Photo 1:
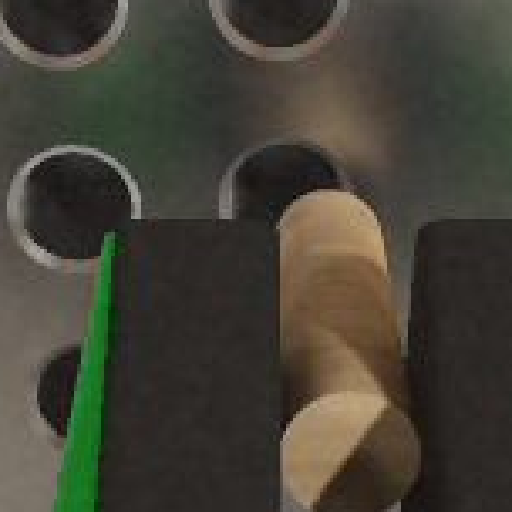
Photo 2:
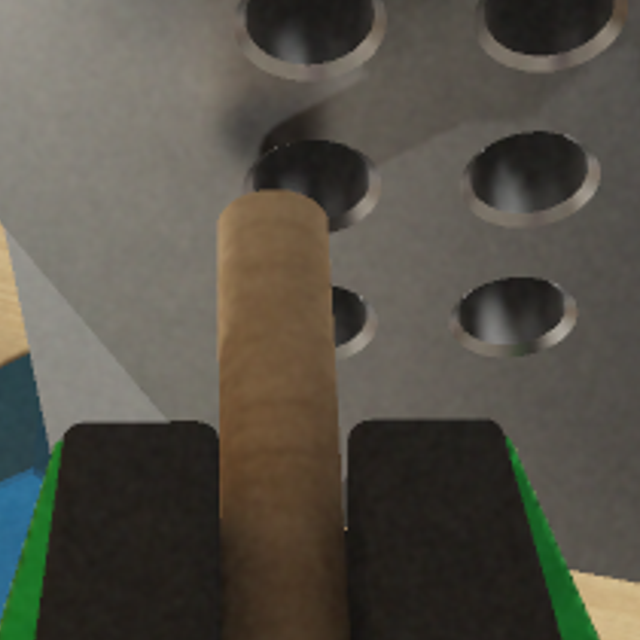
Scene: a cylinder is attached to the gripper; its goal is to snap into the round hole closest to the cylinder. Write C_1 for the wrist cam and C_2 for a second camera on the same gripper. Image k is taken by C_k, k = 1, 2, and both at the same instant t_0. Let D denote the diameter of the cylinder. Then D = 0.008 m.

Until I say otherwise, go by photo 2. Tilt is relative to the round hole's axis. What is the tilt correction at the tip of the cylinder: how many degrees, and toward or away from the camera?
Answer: 3° away from the camera
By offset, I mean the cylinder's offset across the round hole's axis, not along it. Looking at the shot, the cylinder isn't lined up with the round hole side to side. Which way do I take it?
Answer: Right
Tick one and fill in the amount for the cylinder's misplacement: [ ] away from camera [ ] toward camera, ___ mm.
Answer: Toward camera, 2 mm
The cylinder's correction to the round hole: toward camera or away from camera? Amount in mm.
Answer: Away from camera, 2 mm.
